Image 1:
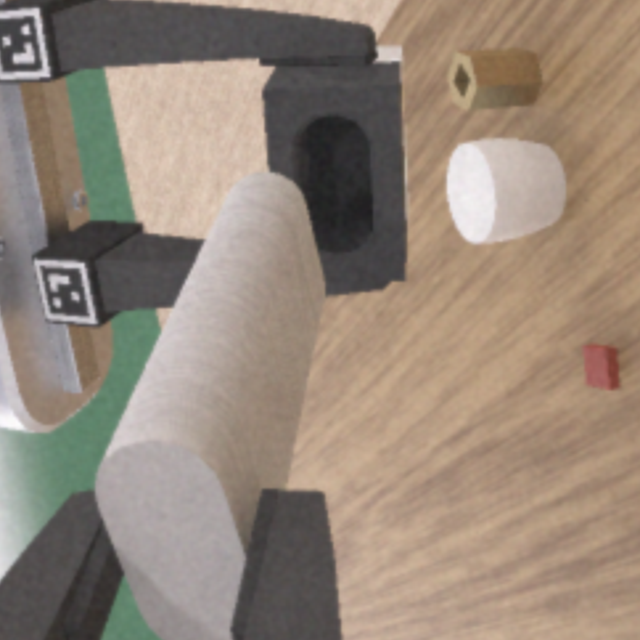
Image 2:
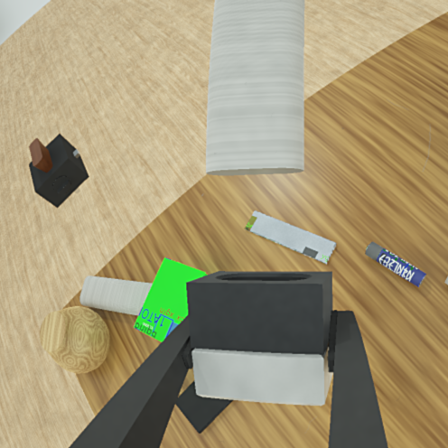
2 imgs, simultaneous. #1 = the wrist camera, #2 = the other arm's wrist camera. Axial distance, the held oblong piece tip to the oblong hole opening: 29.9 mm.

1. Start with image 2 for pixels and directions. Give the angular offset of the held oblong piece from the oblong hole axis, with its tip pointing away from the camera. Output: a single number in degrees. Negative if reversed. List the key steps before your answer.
If it were straight, the held oblong piece would be seen about 97° from end-on
It's seen about 97° from end-on
Its rear end leans 97 - 97 = 0°
Answer: 0
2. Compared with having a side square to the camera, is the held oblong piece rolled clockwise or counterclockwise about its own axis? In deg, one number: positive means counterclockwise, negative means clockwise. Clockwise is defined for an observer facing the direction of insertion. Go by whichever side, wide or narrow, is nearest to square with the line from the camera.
-8
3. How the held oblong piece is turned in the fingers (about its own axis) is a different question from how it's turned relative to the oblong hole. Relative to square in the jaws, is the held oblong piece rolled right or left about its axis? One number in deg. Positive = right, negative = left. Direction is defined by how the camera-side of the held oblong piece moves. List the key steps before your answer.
Across its tip, its midline runs from (207, 173) to (303, 170)
Square in the fingers, that would run from (209, 174) to (302, 169)
So it's rolled about 9° right
Answer: 9
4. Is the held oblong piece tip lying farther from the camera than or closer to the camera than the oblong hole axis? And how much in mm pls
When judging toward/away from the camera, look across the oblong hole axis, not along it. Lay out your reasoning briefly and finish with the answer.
Image 2: tip at (254, 171), oblong hole at (263, 276)
Image 1: tip at (276, 250), oblong hole at (335, 187)
Let g be the gap along the axis, d the offset away from image 2's camera, and s the offset to the right in image 2
s ≈ -1.9 mm
In image 2 it looks 28.6 mm out along the axis: 0.99 g + 0.14 d = 28.6
In image 1 it looks -7.0 mm across the axis (right is positive): 0.84 d + 0.54 s = -7.0
Solving: g = 29.9 mm, d = -7.1 mm
Answer: 7.1 mm closer
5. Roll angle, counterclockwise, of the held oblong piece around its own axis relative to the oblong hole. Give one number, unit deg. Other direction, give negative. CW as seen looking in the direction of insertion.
9
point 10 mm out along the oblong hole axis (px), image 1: (331, 206)
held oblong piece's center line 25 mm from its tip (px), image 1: (254, 315)
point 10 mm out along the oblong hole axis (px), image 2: (262, 242)
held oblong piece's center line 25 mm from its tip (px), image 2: (255, 85)
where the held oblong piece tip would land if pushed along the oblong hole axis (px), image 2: (256, 280)
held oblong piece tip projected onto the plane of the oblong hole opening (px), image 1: (295, 190)
